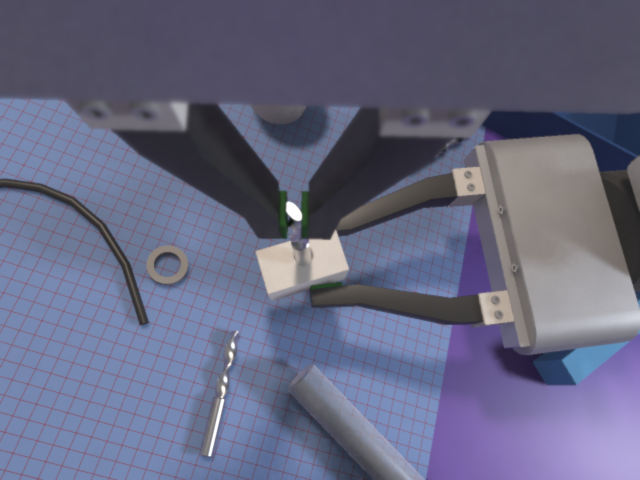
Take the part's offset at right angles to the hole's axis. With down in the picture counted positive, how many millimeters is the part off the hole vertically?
2.2 mm
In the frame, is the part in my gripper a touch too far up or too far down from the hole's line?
down
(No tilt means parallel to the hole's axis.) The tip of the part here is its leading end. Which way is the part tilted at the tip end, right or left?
Right
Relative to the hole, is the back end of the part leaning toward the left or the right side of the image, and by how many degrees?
Toward the left side, 2.8 degrees
